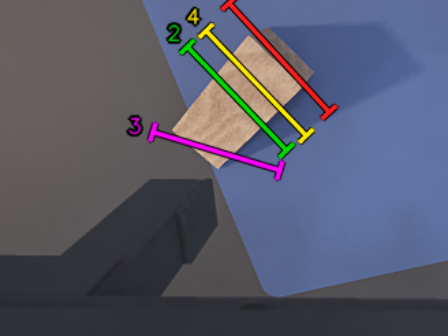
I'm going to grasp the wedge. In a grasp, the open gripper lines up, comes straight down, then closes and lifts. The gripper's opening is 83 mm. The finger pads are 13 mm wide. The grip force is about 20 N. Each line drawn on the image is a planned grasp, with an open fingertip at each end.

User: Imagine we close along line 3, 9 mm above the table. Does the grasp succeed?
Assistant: No.
